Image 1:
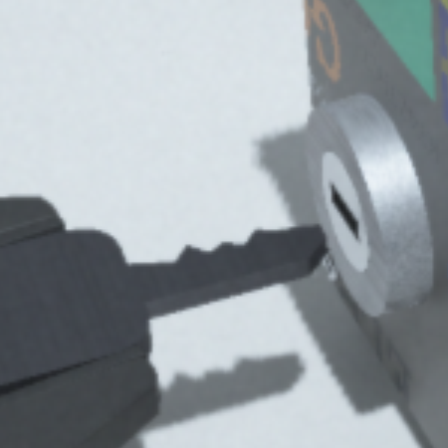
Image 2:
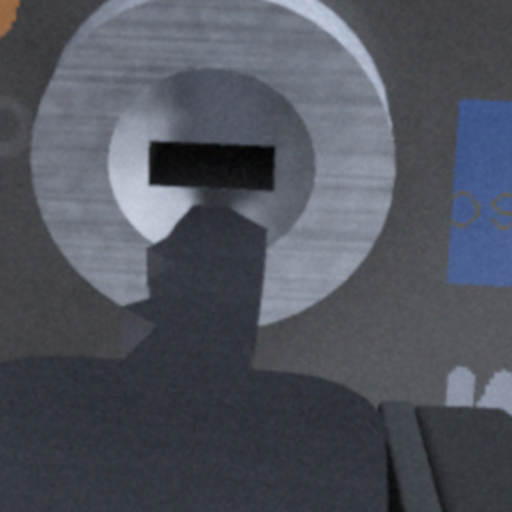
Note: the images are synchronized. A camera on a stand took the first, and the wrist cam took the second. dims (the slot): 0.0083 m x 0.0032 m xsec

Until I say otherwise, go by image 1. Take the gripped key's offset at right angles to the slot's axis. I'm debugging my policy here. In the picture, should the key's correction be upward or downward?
Upward
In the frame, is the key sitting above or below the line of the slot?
Below
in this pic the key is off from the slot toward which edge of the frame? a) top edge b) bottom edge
b
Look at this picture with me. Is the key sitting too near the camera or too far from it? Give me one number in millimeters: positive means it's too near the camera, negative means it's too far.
-2 mm
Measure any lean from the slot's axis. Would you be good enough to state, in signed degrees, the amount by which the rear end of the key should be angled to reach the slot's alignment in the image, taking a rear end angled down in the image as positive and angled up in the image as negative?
+1.9°
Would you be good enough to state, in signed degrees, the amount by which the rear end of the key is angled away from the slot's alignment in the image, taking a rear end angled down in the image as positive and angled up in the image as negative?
-1.9°
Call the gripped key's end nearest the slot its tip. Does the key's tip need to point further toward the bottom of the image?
No
